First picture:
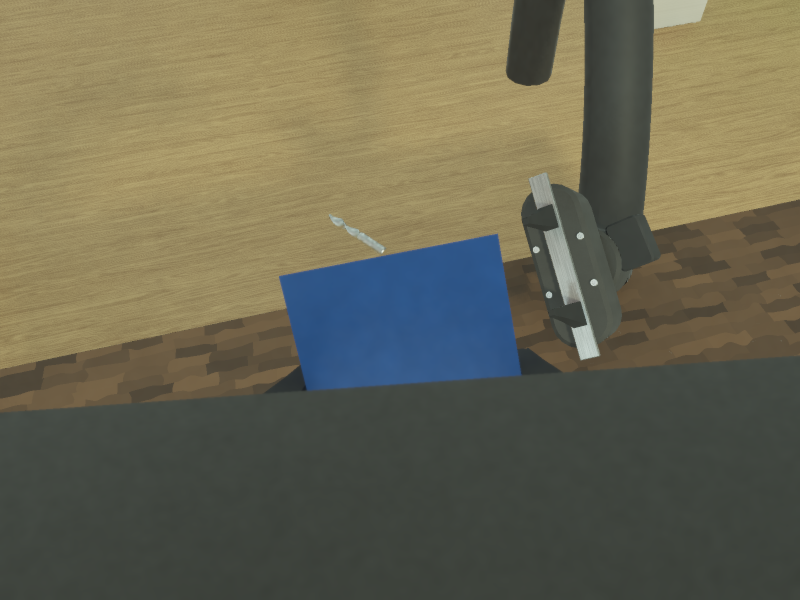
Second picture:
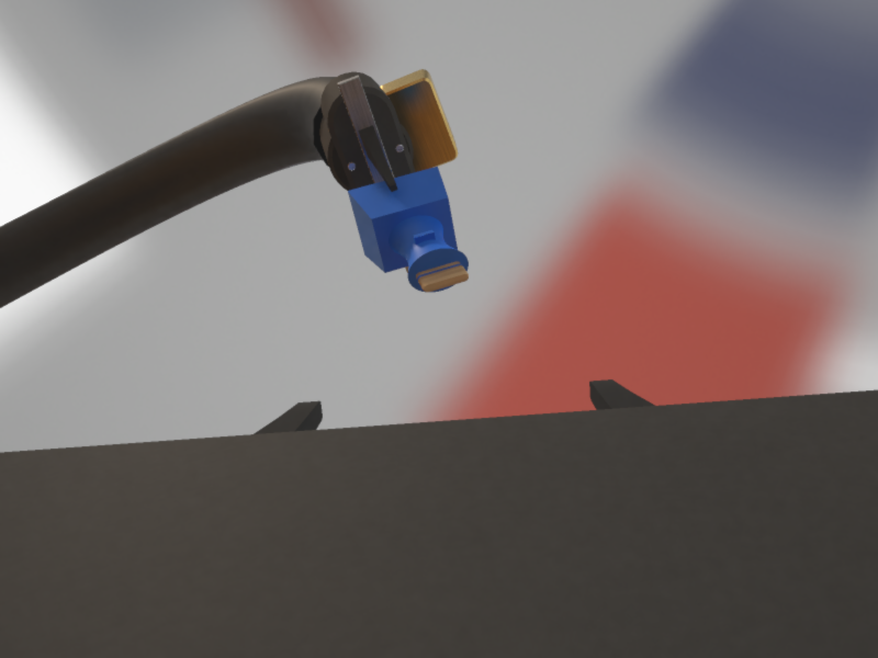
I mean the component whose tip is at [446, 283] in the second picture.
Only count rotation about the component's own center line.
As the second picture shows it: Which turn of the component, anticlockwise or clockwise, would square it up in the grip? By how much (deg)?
anticlockwise, 6°

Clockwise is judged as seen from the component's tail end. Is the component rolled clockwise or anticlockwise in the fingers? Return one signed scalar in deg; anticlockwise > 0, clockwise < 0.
6

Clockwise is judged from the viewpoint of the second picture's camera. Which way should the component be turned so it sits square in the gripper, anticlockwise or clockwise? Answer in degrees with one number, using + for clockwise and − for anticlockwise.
-6

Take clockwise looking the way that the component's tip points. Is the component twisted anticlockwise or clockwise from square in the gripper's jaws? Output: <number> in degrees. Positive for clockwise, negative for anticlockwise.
-6

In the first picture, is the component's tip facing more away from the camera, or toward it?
away
